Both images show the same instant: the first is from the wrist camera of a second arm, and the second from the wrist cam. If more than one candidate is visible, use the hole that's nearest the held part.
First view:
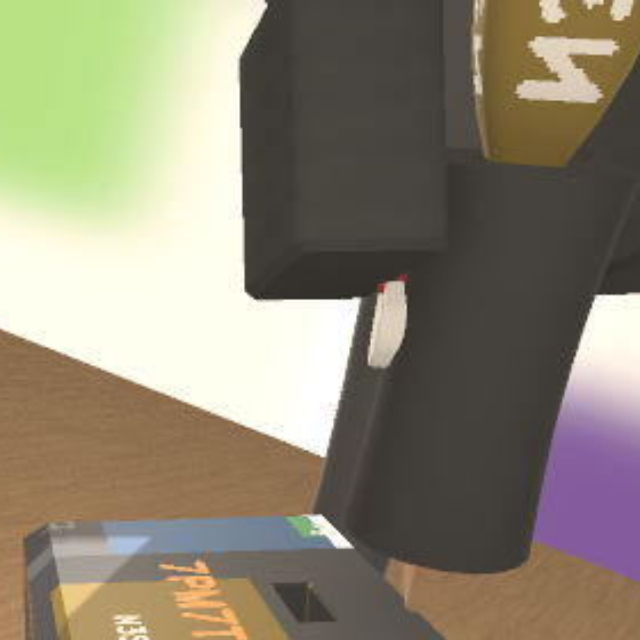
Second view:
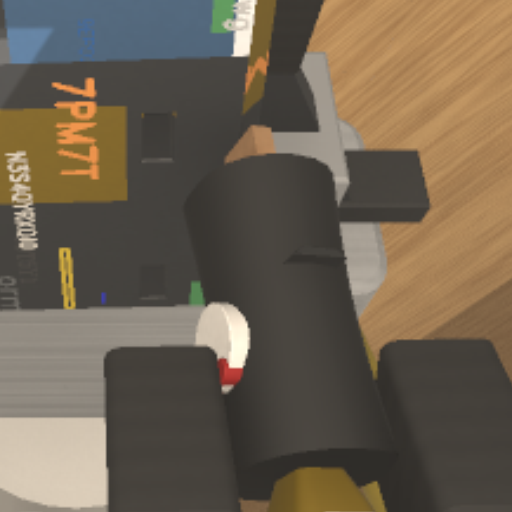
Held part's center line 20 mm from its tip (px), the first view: (487, 305)
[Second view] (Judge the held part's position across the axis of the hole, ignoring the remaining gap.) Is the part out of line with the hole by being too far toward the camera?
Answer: No
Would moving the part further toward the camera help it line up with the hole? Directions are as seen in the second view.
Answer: Yes
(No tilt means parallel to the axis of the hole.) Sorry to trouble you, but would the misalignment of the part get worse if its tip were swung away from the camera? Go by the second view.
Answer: No
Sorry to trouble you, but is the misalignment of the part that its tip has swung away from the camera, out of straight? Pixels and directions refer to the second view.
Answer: No
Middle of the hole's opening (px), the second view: (158, 138)
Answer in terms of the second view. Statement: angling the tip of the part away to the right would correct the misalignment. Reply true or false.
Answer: true
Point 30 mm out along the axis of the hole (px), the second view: (185, 481)
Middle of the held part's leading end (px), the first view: (416, 593)
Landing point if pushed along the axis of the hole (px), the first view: (415, 600)
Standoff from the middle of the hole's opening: 0 mm
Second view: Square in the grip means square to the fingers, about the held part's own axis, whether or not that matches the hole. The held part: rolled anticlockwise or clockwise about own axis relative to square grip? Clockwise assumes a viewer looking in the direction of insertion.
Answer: Clockwise
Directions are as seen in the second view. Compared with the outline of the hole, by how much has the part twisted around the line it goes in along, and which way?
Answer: Clockwise, 19°.
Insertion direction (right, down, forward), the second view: [0.00, -0.74, 0.67]
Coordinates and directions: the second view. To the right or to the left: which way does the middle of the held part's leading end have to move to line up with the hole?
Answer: Left
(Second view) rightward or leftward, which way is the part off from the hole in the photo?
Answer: rightward
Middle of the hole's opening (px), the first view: (304, 601)
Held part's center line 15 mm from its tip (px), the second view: (277, 303)
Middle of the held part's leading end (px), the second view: (247, 142)
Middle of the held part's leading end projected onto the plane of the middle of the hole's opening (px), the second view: (246, 138)
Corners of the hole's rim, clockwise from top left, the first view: (273, 584), (308, 583), (337, 620), (299, 621)
